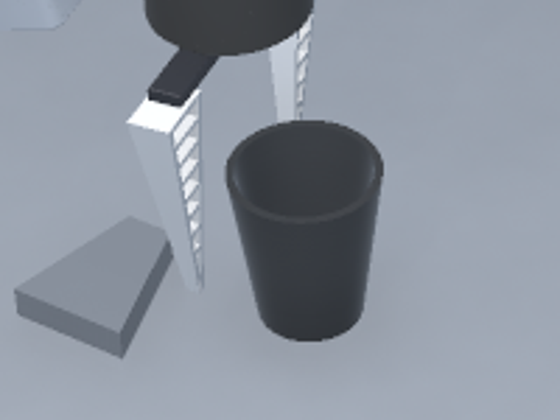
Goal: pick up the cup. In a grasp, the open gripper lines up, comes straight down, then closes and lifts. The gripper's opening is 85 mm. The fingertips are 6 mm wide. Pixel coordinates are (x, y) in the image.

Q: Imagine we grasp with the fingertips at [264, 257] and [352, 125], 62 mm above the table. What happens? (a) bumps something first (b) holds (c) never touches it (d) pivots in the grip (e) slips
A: b
